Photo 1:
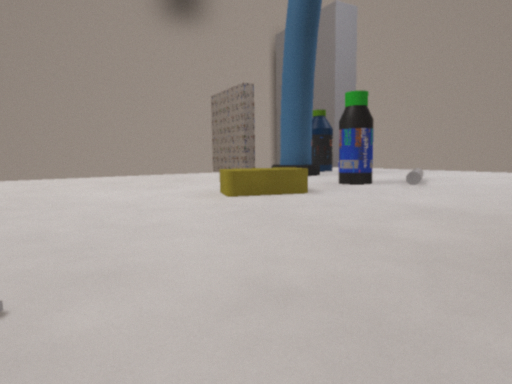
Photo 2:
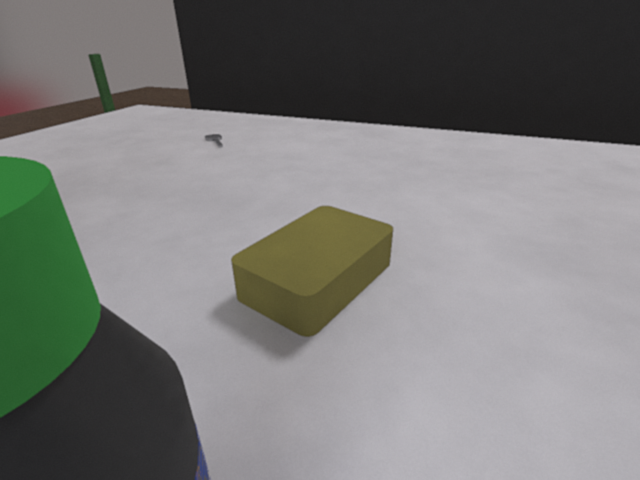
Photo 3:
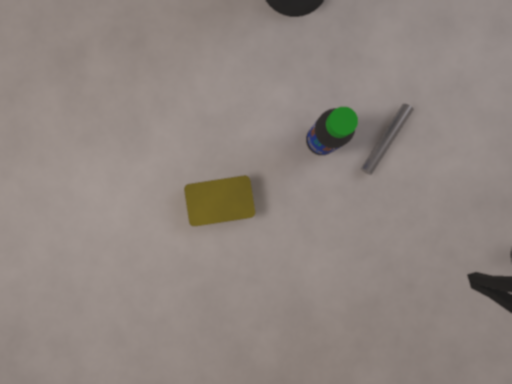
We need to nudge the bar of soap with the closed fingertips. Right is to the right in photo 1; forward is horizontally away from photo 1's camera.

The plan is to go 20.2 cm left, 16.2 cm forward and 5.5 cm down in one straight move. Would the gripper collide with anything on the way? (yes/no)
yes
